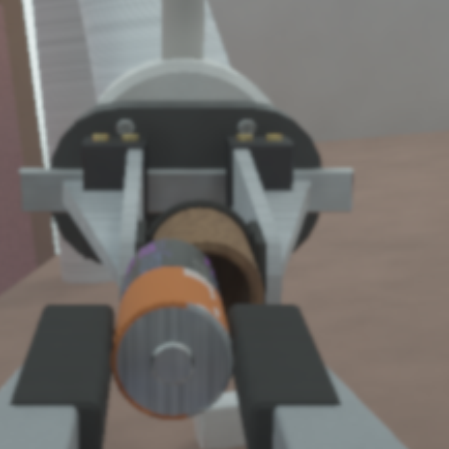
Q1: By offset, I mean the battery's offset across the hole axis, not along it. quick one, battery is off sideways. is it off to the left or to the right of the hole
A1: to the left

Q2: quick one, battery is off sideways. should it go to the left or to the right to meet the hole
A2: to the right

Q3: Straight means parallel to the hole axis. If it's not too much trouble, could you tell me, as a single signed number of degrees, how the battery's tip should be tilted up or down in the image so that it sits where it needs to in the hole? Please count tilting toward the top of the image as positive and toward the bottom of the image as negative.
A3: +3°

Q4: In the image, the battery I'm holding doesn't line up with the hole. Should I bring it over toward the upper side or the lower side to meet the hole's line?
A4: lower
